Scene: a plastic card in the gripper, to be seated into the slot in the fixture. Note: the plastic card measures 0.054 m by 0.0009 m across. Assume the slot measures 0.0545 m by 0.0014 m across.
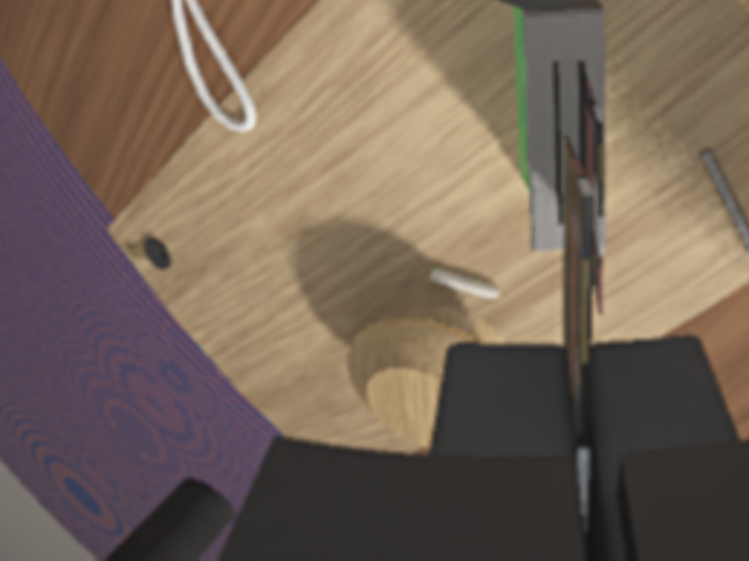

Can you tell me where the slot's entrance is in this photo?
[558, 147]
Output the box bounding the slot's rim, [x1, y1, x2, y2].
[553, 66, 562, 221]
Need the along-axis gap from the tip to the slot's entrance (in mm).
68.6
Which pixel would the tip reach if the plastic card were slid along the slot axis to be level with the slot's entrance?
[552, 142]
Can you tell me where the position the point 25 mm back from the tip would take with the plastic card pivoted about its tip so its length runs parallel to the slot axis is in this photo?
[572, 328]
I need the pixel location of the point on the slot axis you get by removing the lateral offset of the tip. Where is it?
[573, 265]
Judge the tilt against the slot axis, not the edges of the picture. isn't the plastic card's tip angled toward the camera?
no
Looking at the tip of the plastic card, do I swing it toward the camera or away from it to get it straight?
Toward
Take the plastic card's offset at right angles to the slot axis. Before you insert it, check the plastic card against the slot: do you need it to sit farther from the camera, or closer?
Farther
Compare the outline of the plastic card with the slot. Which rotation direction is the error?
Clockwise
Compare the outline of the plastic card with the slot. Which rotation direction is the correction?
Counterclockwise
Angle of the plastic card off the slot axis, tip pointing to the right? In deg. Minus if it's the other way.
0
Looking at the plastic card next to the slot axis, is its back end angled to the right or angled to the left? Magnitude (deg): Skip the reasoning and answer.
0°
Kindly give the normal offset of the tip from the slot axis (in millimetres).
2.5
